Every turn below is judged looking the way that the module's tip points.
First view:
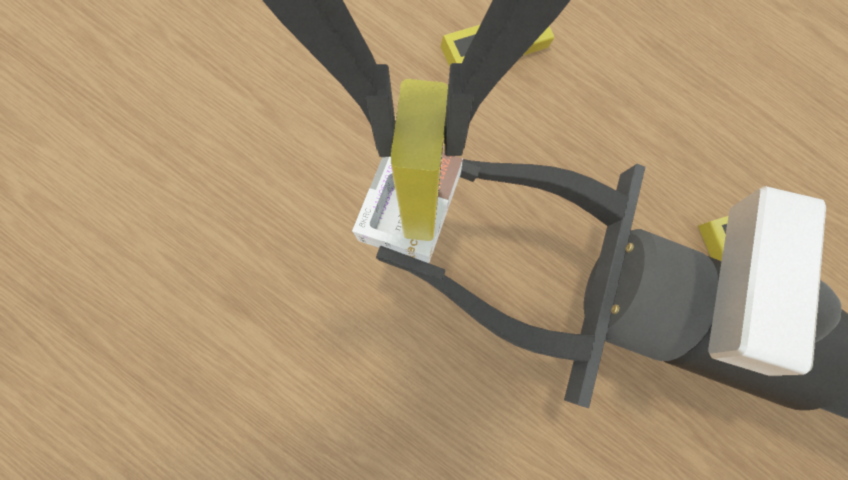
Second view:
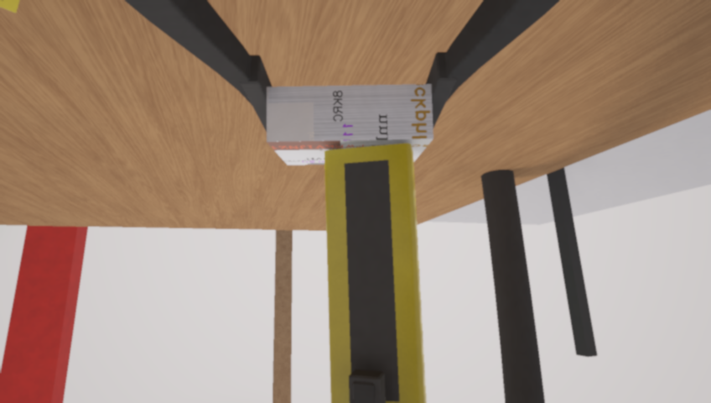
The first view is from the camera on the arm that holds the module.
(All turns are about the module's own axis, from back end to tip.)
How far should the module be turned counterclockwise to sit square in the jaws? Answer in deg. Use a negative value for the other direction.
7.2
